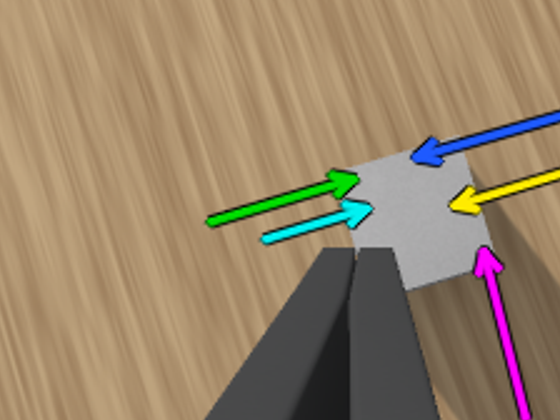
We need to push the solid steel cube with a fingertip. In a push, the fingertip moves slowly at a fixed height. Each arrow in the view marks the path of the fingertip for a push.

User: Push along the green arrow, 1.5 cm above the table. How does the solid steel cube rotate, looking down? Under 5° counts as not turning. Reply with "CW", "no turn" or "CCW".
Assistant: CW
